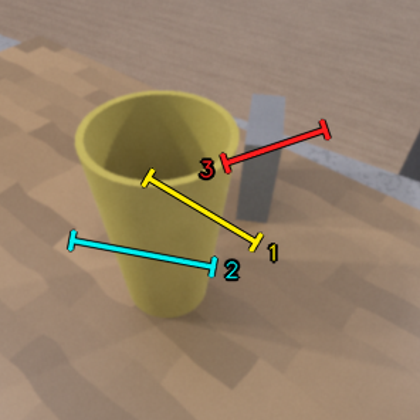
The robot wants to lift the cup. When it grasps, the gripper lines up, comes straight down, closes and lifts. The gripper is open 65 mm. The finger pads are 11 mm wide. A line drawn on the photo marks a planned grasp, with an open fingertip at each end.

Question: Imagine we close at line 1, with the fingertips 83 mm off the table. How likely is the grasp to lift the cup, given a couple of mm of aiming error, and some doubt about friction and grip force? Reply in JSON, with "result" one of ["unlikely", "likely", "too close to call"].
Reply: {"result": "likely"}
